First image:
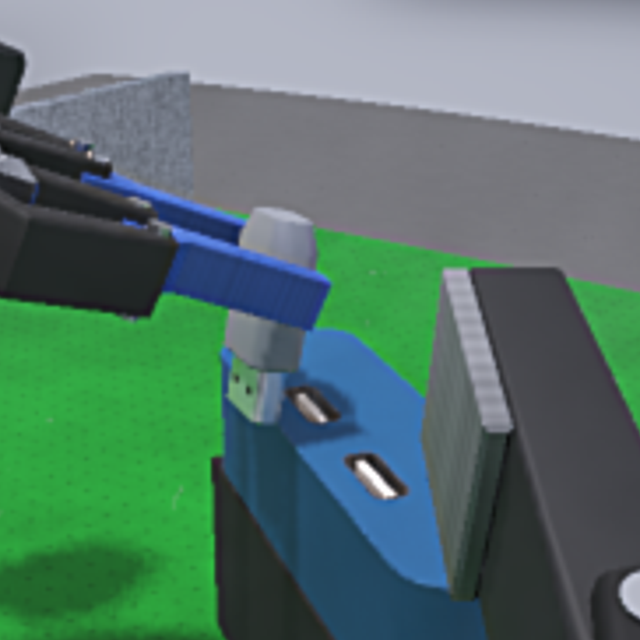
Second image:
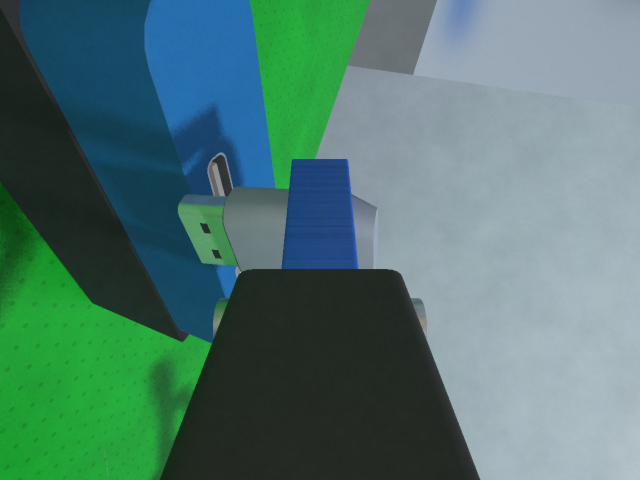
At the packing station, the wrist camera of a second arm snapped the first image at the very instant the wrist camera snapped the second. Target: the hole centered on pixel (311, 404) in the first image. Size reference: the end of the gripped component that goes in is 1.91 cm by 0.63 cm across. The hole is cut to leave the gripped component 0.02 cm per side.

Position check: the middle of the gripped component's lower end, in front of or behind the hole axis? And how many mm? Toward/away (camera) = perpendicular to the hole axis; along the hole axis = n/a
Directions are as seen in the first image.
5.6 mm in front
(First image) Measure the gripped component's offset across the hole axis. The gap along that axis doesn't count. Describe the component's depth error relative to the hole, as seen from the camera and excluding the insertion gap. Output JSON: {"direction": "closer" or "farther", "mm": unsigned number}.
{"direction": "closer", "mm": 5.6}
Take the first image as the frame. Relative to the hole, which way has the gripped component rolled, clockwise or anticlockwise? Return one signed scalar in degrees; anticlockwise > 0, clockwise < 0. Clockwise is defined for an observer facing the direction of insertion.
1
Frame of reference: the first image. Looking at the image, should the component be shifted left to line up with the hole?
No
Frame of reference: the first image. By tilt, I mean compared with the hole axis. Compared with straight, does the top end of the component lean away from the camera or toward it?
away
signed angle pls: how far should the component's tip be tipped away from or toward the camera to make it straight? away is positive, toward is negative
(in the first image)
+8°
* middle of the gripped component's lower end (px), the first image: [252, 409]
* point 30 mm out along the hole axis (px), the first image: [311, 273]
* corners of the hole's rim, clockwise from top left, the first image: [282, 389], [311, 385], [342, 419], [312, 423]
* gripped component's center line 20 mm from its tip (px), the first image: [266, 319]
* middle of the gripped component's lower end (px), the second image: [195, 230]
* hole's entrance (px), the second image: [223, 190]
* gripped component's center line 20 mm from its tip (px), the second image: [275, 236]
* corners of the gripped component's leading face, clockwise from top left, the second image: [187, 190], [212, 248], [202, 266], [174, 208]
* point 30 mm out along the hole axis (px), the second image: [330, 220]
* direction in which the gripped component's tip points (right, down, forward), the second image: [-0.97, -0.08, 0.21]
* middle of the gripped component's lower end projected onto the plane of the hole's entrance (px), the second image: [191, 229]
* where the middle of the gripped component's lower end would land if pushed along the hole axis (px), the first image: [252, 415]
